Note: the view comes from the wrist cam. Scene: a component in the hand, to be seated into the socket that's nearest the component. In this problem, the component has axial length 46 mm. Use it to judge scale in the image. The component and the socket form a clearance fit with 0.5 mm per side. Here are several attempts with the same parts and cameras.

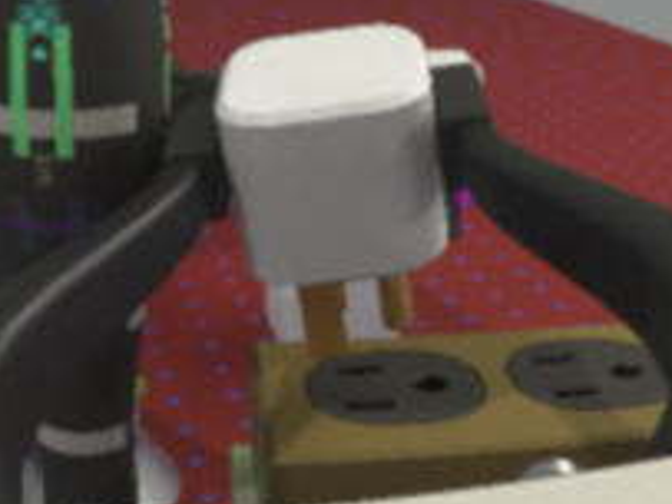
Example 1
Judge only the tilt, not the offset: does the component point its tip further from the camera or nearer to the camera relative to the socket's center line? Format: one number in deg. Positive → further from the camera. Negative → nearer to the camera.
11
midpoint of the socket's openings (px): (395, 385)
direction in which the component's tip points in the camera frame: [0.14, 0.93, 0.35]
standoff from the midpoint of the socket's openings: 10.1 mm

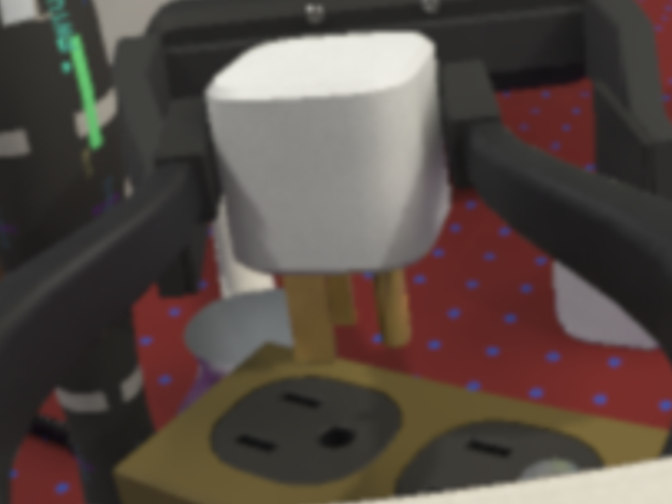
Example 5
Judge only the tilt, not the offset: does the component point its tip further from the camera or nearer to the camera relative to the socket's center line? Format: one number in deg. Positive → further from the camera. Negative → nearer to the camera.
-6
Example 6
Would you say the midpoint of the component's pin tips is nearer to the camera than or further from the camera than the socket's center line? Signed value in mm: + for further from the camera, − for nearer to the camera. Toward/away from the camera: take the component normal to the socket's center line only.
4.1
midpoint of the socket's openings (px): (305, 427)
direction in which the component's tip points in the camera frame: [0.12, 0.97, 0.21]
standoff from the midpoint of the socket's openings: 11.6 mm

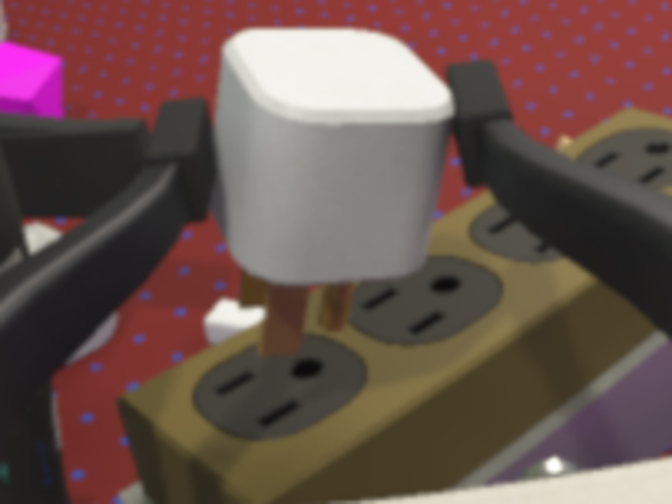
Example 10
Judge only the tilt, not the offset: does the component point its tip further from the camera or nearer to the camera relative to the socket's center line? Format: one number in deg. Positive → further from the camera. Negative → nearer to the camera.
3
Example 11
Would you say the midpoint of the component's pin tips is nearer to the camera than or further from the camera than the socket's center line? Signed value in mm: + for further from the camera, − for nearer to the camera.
-7.3
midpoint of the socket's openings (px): (279, 383)
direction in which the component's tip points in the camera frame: [-0.15, 0.92, 0.35]
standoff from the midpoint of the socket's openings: 15.6 mm

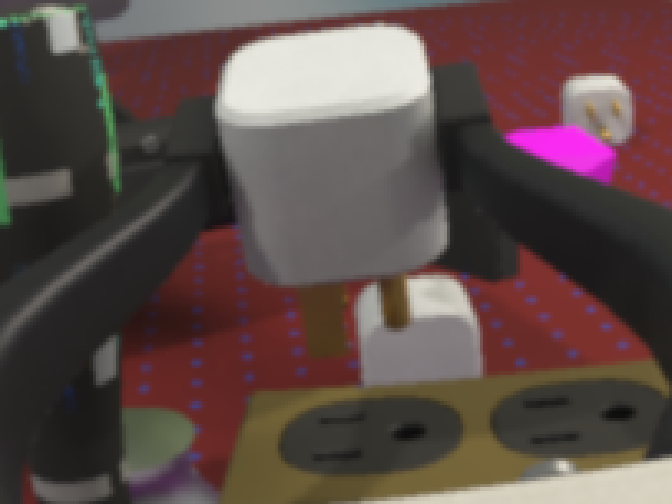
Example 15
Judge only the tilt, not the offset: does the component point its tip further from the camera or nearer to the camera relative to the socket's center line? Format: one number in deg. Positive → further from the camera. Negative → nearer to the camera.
12
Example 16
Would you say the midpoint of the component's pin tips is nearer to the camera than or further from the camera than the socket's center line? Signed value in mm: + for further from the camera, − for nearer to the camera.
4.8
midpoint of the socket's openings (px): (370, 434)
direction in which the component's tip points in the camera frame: [0.14, 0.93, 0.35]
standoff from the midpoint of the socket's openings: 16.6 mm

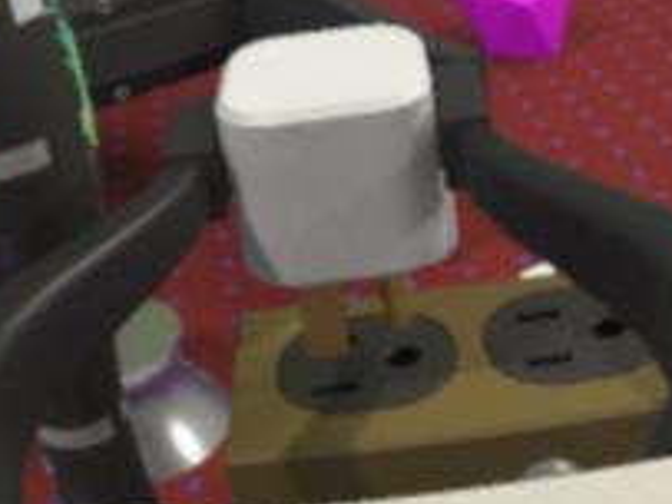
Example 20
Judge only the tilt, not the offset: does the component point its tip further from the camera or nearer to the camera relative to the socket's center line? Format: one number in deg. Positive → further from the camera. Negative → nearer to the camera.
0
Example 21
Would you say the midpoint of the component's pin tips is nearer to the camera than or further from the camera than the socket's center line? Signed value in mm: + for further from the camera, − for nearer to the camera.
0.0
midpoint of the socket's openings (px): (366, 360)
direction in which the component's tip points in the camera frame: [0.14, 0.93, 0.35]
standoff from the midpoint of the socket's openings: 6.3 mm
